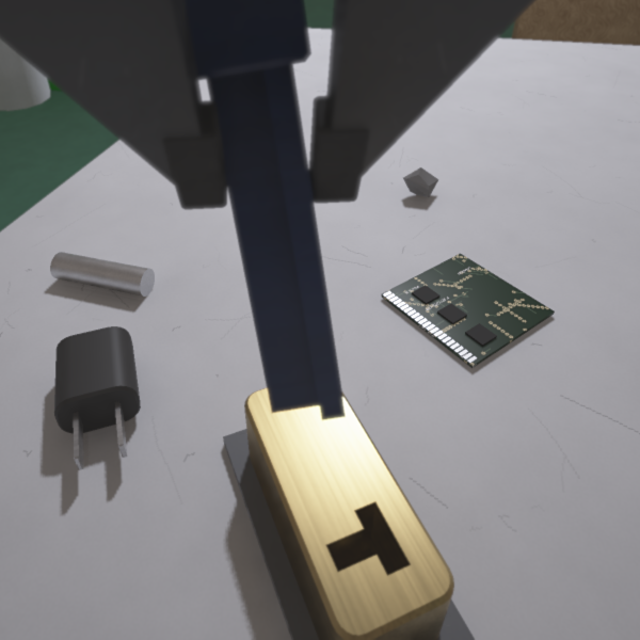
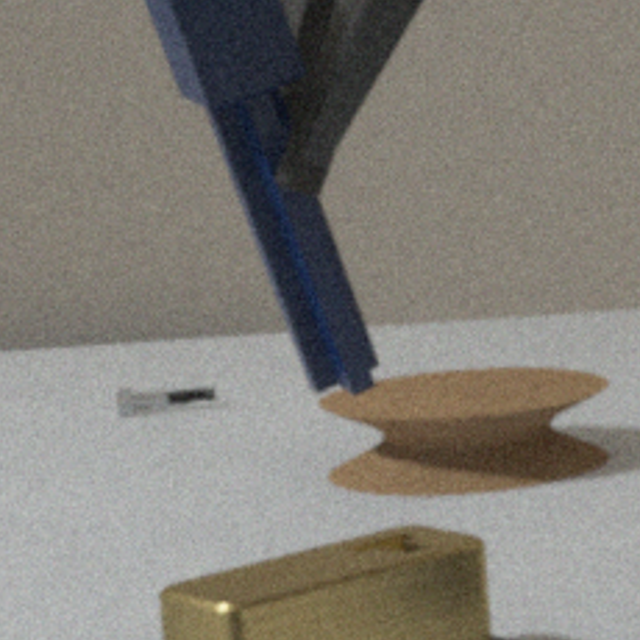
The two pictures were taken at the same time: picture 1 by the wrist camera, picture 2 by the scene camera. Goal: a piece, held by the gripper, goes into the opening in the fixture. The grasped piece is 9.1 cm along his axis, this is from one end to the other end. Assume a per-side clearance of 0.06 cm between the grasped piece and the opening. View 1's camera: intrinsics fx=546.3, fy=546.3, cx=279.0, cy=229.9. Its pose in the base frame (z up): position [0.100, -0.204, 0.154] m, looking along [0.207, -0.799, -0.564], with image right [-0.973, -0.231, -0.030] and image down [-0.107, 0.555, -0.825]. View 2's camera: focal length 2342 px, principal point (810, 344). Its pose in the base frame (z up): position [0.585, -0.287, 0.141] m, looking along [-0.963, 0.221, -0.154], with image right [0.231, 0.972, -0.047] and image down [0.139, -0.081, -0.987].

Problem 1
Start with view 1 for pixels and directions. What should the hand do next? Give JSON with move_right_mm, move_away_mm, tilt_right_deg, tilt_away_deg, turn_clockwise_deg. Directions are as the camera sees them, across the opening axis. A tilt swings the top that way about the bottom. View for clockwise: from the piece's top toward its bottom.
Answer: {"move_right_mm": 13.1, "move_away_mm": -7.9, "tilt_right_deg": 10, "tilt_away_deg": -16, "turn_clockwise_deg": -19}
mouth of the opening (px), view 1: (362, 544)
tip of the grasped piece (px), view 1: (306, 400)
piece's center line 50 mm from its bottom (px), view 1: (263, 150)
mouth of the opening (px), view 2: (396, 545)
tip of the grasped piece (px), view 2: (353, 382)
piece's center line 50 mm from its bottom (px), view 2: (268, 153)
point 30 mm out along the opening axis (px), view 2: (385, 404)
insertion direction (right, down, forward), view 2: [0.05, 0.99, 0.15]
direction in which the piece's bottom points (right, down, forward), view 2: [0.25, 0.89, 0.39]
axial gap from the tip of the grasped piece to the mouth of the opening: 37.2 mm
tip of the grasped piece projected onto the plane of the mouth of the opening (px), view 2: (367, 564)
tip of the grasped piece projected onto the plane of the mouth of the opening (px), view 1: (306, 503)
